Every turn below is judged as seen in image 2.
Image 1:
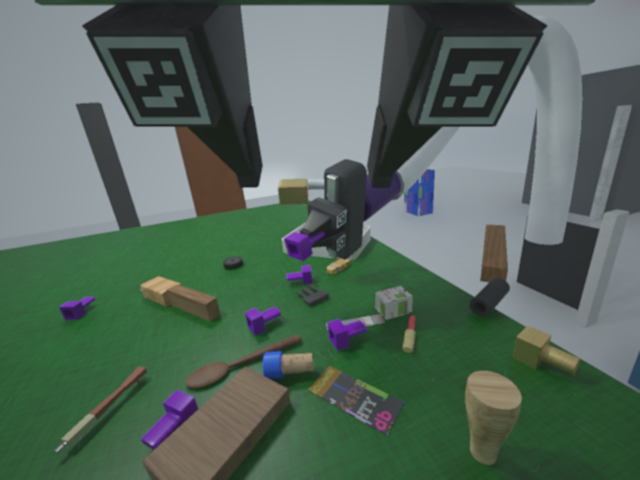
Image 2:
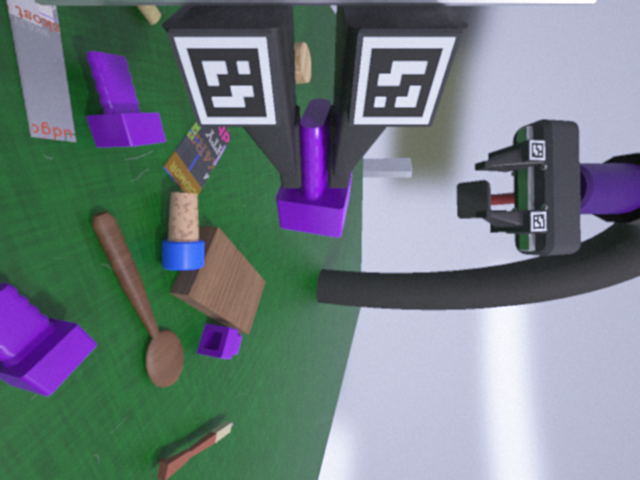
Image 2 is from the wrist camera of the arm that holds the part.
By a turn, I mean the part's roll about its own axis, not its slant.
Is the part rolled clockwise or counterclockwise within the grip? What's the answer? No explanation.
Clockwise

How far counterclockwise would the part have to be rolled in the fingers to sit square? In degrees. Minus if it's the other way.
12
